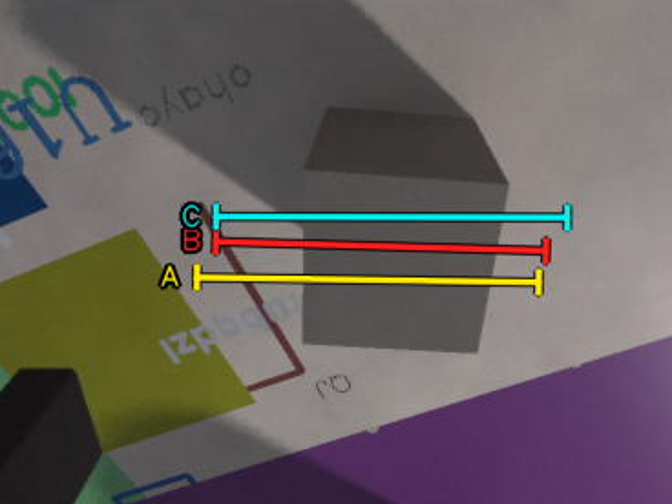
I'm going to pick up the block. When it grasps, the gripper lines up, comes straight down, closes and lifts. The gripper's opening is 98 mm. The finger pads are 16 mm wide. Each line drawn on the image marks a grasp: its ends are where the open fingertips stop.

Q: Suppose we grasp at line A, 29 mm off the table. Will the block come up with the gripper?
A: Yes
